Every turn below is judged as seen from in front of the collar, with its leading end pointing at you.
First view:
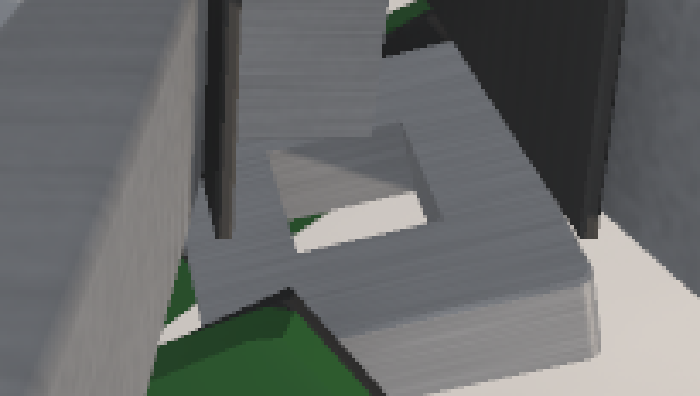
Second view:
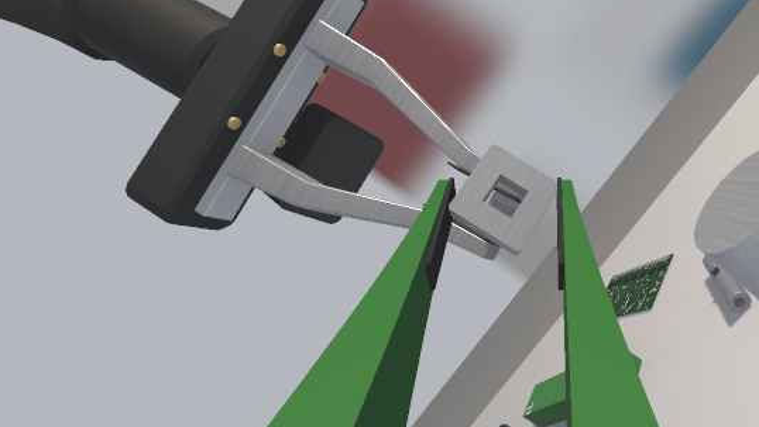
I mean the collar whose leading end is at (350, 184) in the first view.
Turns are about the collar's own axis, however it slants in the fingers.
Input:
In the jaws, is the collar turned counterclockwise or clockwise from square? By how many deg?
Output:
counterclockwise, 30°
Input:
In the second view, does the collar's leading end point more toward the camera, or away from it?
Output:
away
